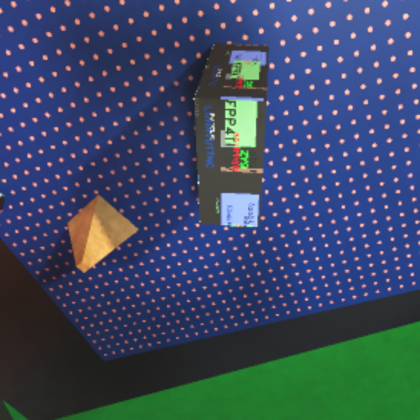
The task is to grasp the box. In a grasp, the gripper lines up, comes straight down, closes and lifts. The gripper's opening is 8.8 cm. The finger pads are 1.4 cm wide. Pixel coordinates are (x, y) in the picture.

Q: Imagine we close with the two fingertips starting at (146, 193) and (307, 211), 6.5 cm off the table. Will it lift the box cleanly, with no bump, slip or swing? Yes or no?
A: Yes
